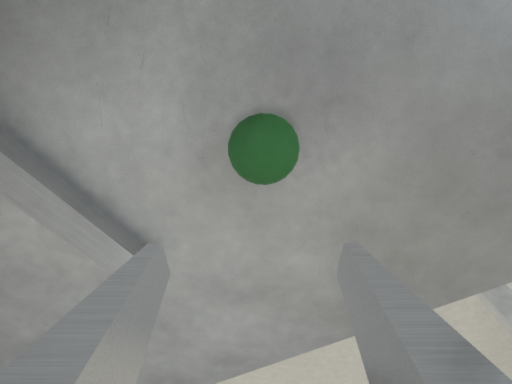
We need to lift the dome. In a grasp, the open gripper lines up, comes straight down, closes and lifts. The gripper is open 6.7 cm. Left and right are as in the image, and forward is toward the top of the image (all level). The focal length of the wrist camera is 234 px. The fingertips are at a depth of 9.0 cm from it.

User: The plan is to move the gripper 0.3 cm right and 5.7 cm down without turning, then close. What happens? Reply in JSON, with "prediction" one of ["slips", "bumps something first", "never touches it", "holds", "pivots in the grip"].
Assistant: {"prediction": "slips"}

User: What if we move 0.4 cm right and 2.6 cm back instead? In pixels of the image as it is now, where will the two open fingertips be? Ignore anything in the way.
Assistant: [187, 299] and [339, 298]

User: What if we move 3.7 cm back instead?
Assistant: [182, 313] and [325, 313]

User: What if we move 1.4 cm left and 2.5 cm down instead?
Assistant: [154, 218] and [295, 217]
